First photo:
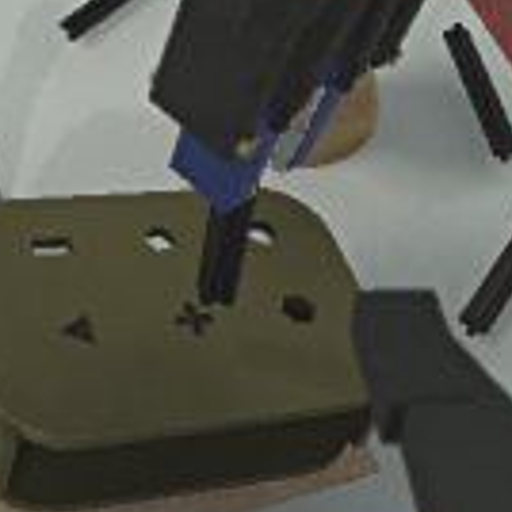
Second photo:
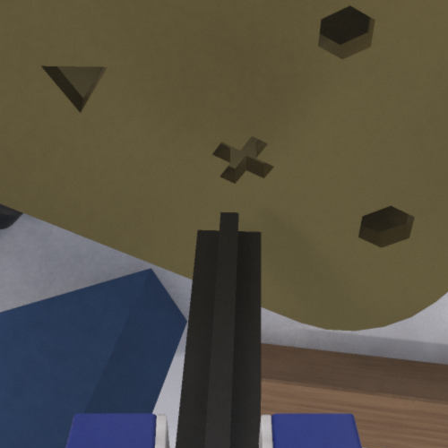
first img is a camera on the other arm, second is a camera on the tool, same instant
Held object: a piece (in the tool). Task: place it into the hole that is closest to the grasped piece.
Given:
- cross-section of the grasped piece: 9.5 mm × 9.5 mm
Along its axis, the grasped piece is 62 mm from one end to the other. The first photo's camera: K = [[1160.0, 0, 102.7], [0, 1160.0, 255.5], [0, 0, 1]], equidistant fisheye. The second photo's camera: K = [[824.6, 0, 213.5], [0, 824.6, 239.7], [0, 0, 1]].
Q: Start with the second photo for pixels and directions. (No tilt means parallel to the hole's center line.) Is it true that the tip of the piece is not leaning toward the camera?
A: Yes
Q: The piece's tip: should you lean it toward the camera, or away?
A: toward
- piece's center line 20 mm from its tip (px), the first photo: (227, 229)
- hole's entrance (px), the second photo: (243, 160)
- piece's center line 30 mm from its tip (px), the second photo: (221, 388)
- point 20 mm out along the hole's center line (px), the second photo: (244, 252)
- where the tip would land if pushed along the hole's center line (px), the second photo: (229, 177)
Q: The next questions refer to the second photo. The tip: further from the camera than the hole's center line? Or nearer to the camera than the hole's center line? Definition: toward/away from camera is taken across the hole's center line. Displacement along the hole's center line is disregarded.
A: further
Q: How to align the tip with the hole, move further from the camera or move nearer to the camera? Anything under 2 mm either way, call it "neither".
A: nearer
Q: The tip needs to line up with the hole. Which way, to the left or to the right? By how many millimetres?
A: right, 2 mm
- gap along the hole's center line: 14 mm
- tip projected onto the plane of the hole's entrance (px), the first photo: (199, 332)
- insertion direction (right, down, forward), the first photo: [-0.20, 0.68, 0.71]
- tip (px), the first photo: (215, 295)
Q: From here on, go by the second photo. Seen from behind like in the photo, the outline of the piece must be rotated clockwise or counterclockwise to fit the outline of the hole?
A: clockwise
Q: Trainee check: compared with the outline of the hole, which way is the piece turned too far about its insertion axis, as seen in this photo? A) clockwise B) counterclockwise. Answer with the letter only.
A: B
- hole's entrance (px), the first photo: (194, 319)
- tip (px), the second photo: (229, 238)
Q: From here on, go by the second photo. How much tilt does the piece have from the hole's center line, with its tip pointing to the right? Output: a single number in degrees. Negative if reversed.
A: 2
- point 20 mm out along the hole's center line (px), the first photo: (216, 263)
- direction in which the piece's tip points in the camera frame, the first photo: [-0.07, 0.74, 0.67]
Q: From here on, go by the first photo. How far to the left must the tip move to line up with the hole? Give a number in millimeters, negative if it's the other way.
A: 2
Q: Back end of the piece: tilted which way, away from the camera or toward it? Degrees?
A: Away from the camera, 2°
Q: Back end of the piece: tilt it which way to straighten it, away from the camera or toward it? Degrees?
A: Toward the camera, 2°
